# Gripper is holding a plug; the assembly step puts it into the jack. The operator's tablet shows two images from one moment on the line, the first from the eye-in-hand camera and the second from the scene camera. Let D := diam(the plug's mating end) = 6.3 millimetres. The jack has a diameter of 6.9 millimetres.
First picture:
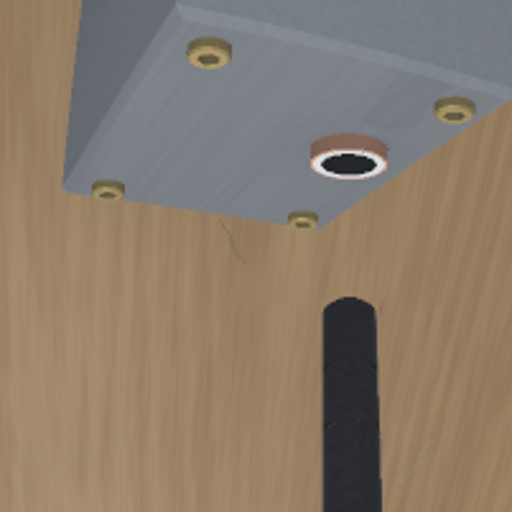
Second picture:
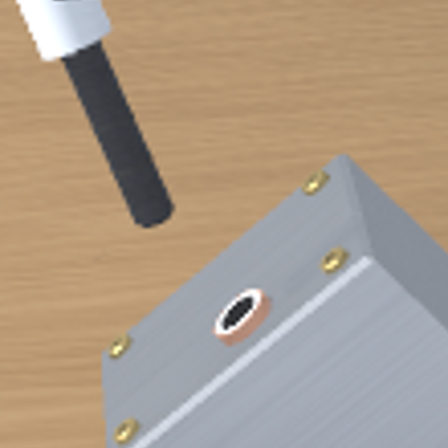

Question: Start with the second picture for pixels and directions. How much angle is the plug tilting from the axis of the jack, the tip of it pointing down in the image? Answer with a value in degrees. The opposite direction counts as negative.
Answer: +21
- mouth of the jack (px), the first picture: (348, 164)
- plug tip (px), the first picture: (349, 308)
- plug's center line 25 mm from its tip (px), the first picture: (352, 495)
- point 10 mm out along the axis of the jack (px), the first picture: (348, 239)
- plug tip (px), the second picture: (157, 221)
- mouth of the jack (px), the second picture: (238, 312)
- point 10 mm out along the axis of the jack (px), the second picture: (192, 269)
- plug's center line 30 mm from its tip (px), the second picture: (77, 42)
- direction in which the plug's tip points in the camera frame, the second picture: [0.43, 0.89, 0.18]
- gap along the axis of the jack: 19.3 mm
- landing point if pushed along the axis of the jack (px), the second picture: (245, 304)
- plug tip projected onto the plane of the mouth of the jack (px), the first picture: (350, 159)
